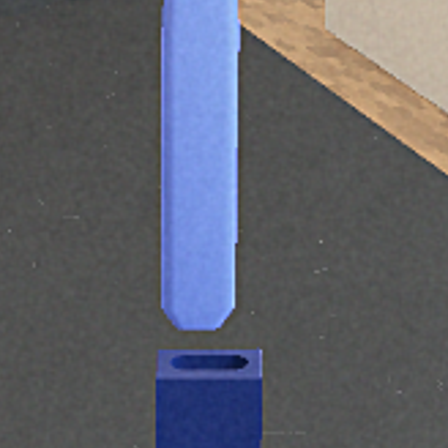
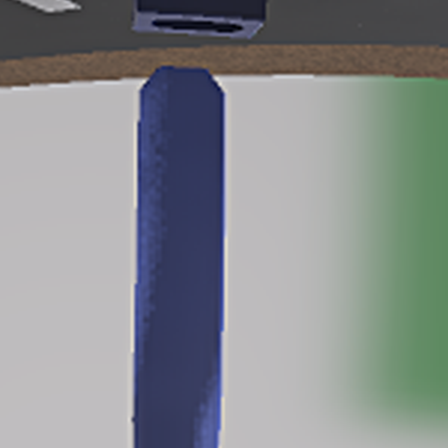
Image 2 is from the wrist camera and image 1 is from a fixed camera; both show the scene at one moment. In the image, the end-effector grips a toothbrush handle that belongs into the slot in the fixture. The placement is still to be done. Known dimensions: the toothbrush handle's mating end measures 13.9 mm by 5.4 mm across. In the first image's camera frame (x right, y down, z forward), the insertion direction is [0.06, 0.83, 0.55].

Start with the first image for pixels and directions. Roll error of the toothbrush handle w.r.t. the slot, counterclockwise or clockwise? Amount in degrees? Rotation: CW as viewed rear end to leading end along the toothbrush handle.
Counterclockwise, 2 degrees
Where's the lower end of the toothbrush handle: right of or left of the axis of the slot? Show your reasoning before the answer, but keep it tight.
Leading end at [197, 326], slot at [209, 362]
Gap along the axis ≈ 7.8 mm
Pushed straight in, it lands at [197, 362]
Its miss has a component of 11.6 px left
Scale that way ≈ 5.22 px/mm
Offset = 11.6 / 5.22 = 2.2 mm
So: Left
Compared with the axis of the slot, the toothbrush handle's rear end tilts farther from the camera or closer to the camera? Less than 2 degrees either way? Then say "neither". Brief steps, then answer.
Leading end at [197, 326]
50 mm back along its center line: [199, 67]
If it were straight, that would be at [198, 78]
The difference has a component of 13.9 px farther from the camera
At about 2.07 px/mm, that's 13.9 / 2.07 = 6.7 mm
Its rear end leans asin(6.7 / 50) = 8° that way, so its leading end points closer to the camera
So: Farther
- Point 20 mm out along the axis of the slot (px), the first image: [209, 267]
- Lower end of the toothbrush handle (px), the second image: [182, 70]
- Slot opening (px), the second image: [197, 25]
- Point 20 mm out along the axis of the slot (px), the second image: [194, 143]
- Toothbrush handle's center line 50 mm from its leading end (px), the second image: [177, 374]
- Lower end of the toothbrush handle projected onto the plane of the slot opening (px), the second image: [183, 25]
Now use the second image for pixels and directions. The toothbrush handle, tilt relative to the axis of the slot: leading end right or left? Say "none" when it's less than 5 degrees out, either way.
none
